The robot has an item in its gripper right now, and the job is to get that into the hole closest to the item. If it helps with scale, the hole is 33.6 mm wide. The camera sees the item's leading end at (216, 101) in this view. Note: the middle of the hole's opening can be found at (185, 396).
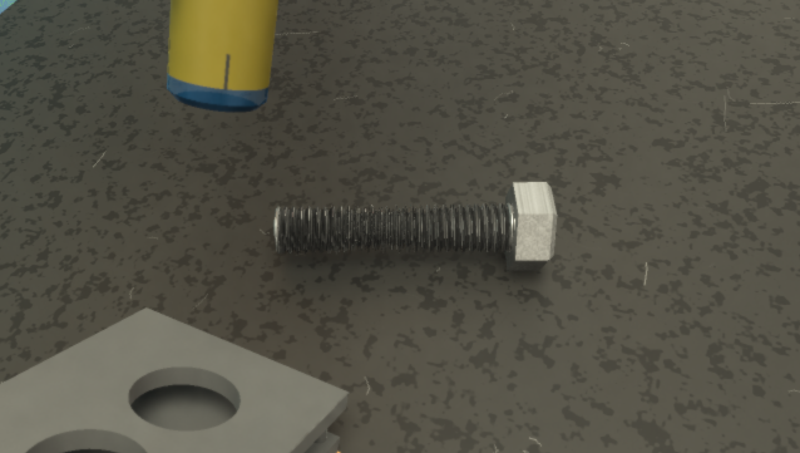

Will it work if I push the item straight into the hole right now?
Yes. It's lined up and straight, so guide it straight in.
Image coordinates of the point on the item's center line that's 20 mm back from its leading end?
(223, 16)
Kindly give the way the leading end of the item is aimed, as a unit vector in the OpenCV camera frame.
[-0.15, 0.87, 0.47]
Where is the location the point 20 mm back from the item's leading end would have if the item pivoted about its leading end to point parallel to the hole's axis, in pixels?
(223, 16)
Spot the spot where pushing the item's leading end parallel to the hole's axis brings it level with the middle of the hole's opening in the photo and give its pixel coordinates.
(193, 392)
